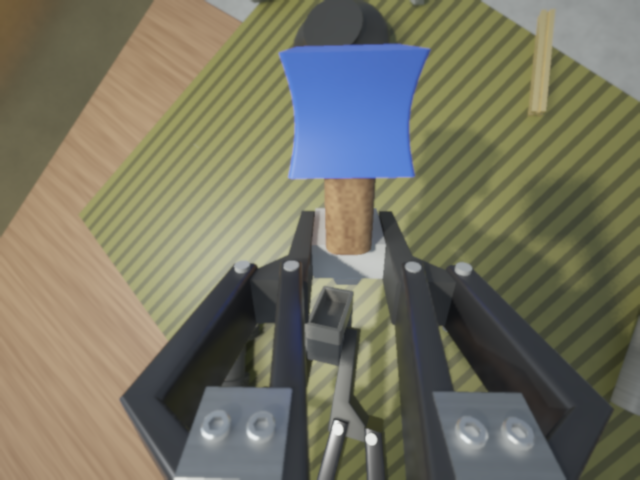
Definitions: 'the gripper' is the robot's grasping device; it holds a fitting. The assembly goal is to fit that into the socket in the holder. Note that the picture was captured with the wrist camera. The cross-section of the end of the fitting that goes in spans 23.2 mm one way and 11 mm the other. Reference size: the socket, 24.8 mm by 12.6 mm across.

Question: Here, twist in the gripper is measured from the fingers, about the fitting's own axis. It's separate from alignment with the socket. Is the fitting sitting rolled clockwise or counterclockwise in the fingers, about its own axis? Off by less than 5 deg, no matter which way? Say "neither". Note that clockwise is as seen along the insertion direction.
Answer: neither
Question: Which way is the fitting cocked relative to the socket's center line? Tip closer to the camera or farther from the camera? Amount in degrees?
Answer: 0 deg
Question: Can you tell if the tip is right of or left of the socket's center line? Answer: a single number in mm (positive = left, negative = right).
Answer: -6.4
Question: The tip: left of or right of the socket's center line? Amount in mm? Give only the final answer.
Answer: Right, 6.4 mm
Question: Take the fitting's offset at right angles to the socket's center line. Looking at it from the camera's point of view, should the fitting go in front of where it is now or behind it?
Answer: behind
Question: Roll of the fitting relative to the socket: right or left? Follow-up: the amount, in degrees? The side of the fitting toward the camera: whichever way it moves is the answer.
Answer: Right, 15 deg
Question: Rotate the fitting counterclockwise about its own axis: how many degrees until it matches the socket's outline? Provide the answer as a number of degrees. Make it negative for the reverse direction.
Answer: -15
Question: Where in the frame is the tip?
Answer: [346, 271]
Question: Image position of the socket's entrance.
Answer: [331, 306]
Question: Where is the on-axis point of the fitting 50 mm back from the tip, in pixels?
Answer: [348, 158]
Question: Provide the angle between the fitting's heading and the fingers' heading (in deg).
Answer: 90 deg
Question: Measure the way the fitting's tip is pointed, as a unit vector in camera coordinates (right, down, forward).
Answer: [0.02, 0.86, 0.52]
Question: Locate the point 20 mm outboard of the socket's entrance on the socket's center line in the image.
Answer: [331, 273]
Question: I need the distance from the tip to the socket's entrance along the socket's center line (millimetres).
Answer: 24.8 mm
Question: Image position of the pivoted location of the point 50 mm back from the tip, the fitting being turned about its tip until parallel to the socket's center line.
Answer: [350, 158]
